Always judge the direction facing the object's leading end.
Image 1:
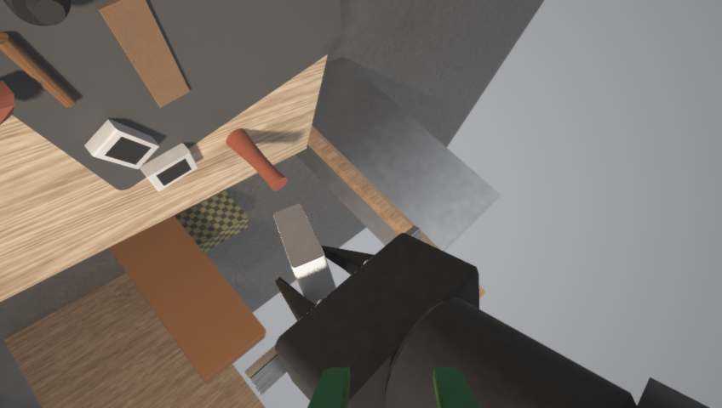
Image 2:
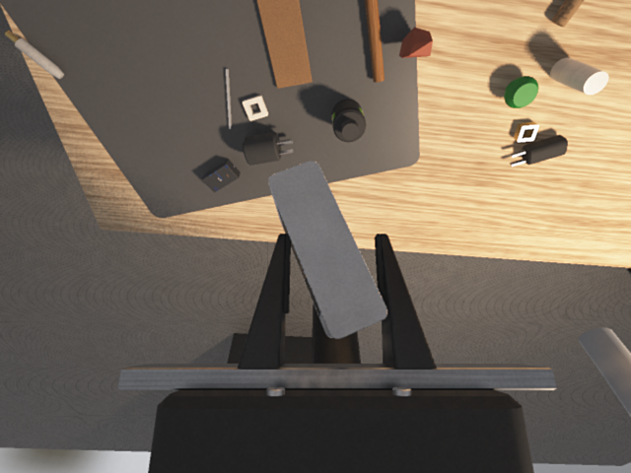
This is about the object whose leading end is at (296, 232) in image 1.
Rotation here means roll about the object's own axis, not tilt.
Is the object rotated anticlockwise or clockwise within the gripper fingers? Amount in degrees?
23 deg clockwise
